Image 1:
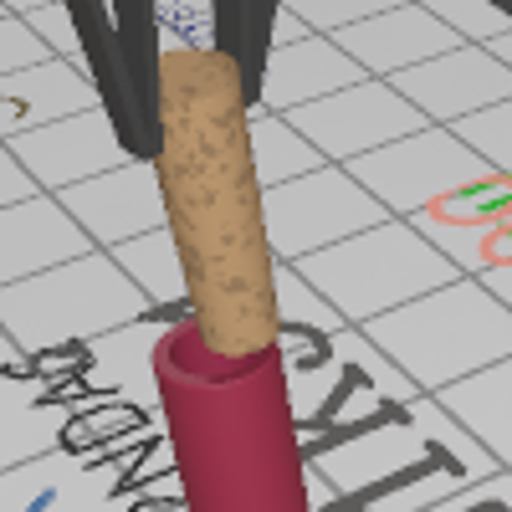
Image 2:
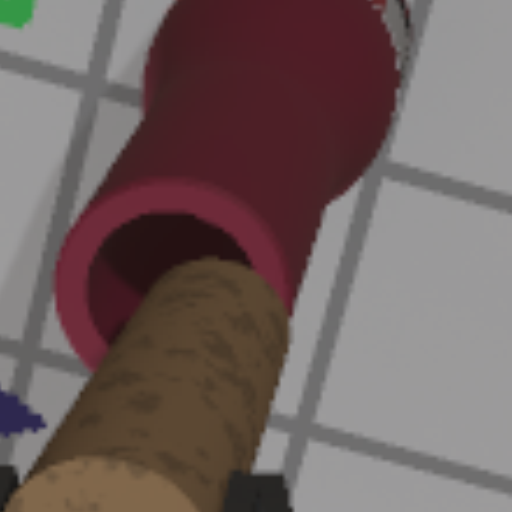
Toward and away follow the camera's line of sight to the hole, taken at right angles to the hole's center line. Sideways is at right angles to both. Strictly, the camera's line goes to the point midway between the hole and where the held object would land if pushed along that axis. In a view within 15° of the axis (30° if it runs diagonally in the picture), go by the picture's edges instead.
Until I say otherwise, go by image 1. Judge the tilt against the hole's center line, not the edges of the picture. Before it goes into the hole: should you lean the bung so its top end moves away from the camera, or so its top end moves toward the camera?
away

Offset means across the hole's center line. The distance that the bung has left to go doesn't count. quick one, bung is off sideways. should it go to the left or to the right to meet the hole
to the left

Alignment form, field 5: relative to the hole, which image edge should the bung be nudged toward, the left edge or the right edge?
Left edge

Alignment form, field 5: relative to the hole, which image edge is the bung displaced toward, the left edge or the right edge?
Right edge
